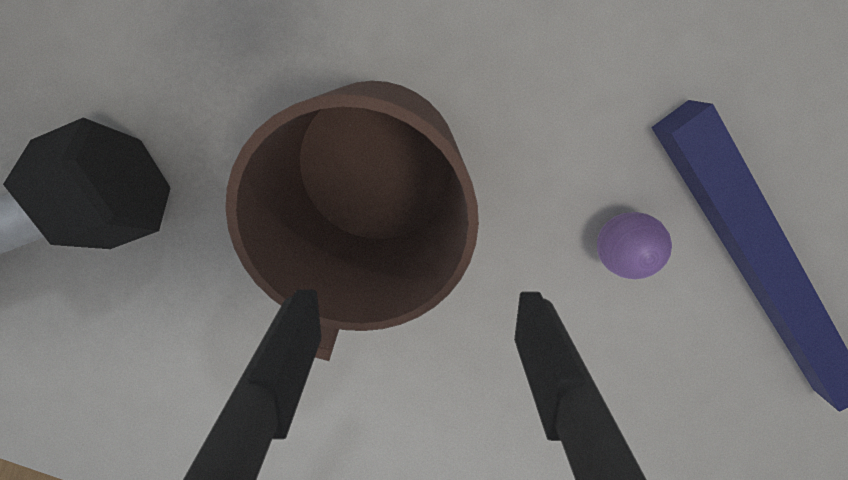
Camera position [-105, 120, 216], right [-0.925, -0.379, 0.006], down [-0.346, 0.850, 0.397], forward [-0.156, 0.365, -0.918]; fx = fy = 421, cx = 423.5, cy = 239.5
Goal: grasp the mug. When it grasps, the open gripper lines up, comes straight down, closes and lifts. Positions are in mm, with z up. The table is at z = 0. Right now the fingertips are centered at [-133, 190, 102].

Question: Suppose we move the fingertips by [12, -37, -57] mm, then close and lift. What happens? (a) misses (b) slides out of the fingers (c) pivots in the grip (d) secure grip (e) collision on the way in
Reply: d

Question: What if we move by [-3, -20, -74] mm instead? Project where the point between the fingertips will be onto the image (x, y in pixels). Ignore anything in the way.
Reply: [440, 194]

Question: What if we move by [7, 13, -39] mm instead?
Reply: [391, 281]
